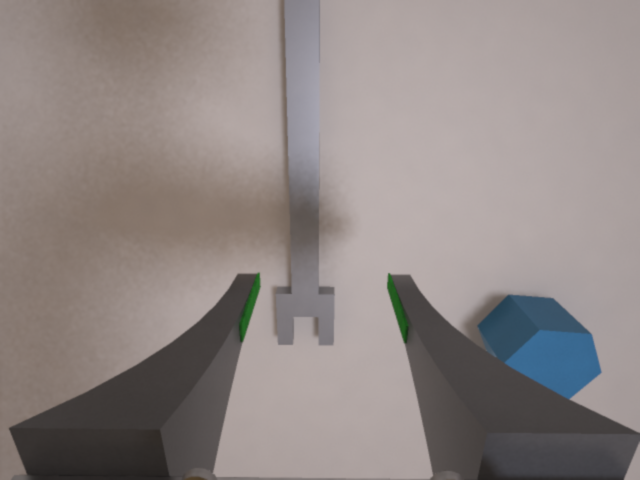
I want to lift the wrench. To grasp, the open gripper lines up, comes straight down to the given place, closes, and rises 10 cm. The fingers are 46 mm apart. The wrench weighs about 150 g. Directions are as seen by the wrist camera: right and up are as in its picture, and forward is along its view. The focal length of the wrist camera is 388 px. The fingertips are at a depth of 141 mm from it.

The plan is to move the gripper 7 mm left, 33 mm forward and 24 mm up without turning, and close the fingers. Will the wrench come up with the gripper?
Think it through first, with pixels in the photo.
Open fingertips: [256, 217] and [359, 218]
Their height above the table: 11 mm
Way in: clear.
Between the pads: nothing. They close 3 mm short of it.
Answer: No
